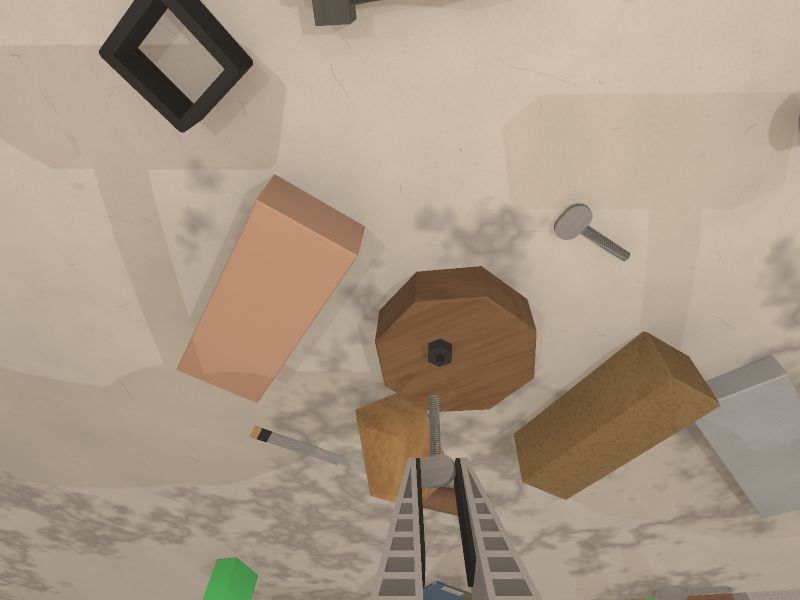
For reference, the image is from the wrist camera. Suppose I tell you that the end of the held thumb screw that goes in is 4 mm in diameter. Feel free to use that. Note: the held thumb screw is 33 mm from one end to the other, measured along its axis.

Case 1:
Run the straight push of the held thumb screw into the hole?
Not yet. Tilt the held thumb screw's back end 13 deg nearer to the camera, pivoting on its tip. Move the held thumb screw 3 mm to the right and 8 mm nearer to the camera. Then guide it straight in.
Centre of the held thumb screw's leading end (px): (433, 397)
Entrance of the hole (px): (439, 358)
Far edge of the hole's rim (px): (439, 362)
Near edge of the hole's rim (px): (439, 354)
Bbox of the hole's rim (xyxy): [434, 354, 445, 362]
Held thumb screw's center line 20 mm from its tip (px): (435, 449)
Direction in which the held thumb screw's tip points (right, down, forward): [0.02, -0.77, 0.64]
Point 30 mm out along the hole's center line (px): (441, 421)
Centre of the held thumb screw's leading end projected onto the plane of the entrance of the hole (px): (433, 371)
